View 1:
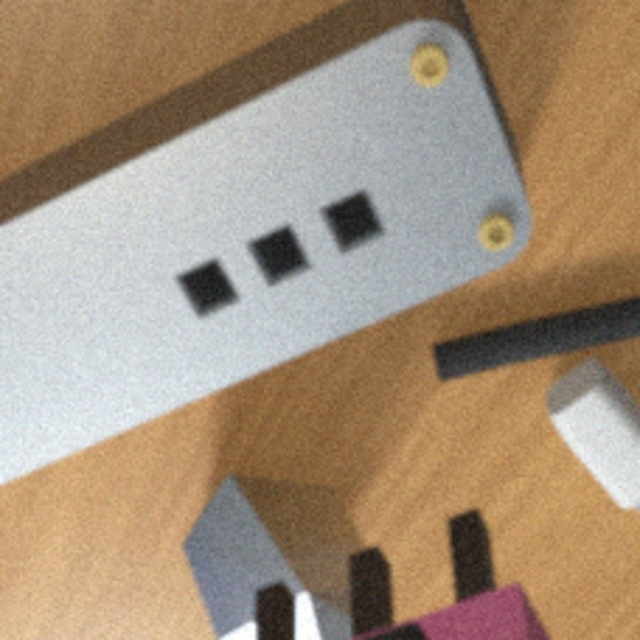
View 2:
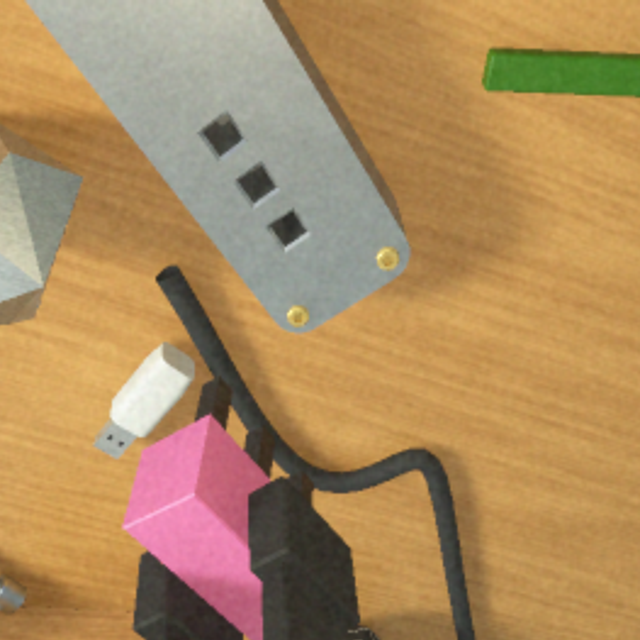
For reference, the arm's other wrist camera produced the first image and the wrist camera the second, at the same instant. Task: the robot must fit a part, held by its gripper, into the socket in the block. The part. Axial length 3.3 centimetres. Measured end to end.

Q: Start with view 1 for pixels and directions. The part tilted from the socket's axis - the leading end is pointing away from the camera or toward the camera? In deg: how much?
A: toward, 7°

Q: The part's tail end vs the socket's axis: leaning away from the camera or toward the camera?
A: away

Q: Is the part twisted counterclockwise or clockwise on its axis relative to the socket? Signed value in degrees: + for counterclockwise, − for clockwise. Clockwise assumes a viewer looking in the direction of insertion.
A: 0

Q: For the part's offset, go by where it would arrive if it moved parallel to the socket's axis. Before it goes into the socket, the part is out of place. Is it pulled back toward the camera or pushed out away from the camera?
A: Pushed out

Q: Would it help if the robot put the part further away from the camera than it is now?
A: No

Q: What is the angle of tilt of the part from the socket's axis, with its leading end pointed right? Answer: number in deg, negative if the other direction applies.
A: -3
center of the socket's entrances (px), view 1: (279, 255)
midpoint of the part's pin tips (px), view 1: (369, 560)
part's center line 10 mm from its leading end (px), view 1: (373, 625)
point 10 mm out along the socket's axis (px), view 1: (276, 288)
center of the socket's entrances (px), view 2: (257, 185)
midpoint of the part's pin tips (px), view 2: (260, 436)
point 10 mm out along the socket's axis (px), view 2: (258, 206)
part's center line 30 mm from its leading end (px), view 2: (242, 570)
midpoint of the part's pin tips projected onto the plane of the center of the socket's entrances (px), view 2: (254, 246)
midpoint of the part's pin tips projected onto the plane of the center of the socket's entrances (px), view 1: (369, 276)

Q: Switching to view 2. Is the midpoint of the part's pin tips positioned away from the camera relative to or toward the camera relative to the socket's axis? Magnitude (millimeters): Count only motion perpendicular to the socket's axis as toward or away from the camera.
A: away, 13 mm

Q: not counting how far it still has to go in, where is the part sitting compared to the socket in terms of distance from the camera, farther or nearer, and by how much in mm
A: farther, 13 mm
